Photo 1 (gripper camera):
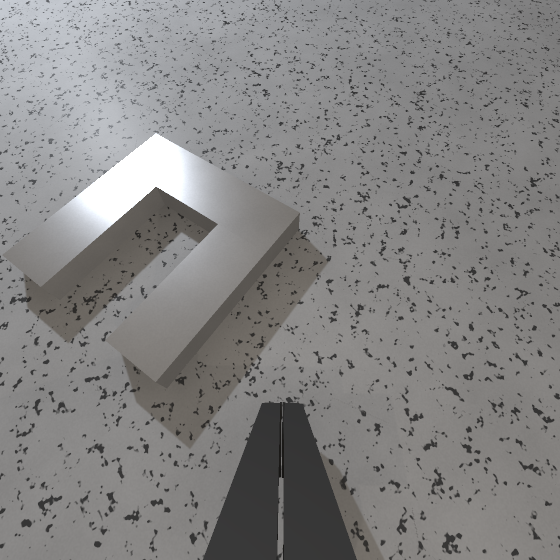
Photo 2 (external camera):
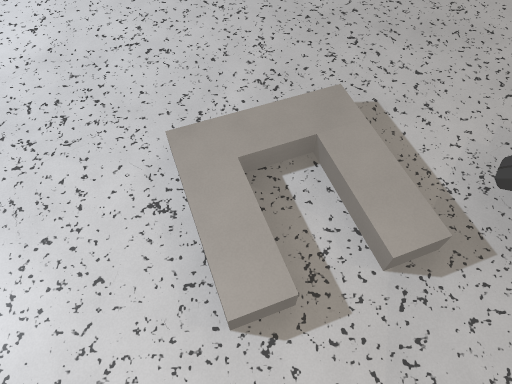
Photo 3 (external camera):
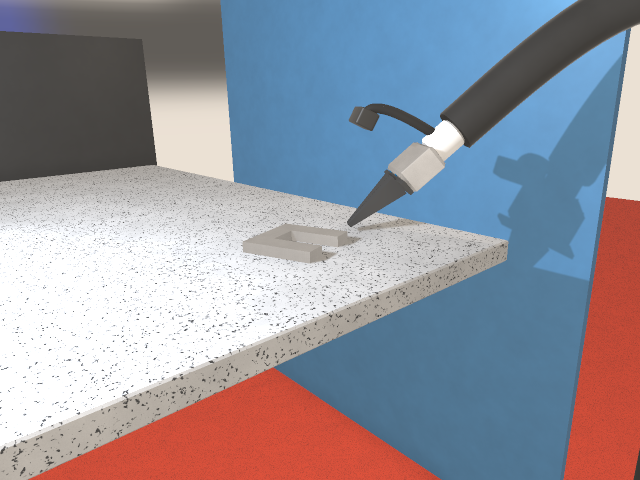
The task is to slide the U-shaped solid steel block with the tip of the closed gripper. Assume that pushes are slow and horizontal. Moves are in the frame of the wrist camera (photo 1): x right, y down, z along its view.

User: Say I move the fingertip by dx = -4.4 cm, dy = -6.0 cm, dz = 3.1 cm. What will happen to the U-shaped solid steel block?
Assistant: It slides along with almost no turn.

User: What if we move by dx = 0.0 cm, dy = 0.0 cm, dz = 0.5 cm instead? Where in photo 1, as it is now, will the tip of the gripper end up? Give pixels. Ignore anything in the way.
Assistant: (282, 403)
